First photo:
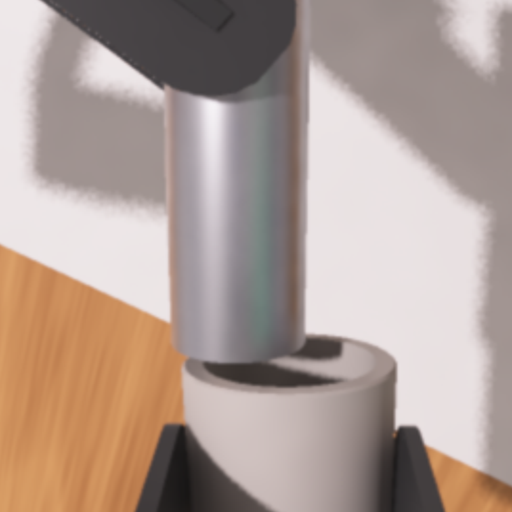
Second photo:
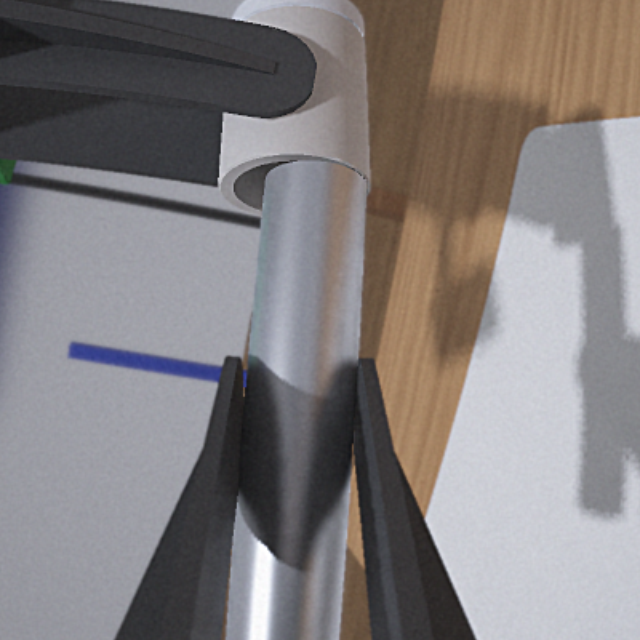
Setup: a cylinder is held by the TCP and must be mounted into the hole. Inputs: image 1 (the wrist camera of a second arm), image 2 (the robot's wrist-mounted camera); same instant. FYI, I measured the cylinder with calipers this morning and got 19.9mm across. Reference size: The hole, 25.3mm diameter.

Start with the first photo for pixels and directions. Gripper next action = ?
Tilt the cylinder's rear end 3° away from the viewer, pivoting on its tip. Move the cylinder 7.5 mm to the right and 3.5 mm toward the viewer. Then guide it straight in.
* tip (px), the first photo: (238, 340)
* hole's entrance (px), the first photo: (289, 359)
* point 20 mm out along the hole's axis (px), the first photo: (288, 222)
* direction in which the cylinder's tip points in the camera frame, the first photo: [-0.01, 0.91, 0.41]
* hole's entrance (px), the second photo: (294, 190)
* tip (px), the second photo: (315, 184)
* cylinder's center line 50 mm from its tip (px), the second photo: (296, 444)
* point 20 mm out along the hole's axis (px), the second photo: (292, 282)
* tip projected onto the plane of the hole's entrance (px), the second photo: (316, 174)
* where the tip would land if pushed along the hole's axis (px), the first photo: (238, 354)
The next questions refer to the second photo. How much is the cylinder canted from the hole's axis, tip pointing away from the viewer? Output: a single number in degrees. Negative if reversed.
-1
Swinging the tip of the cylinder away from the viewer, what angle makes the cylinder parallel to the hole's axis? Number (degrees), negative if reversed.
+1
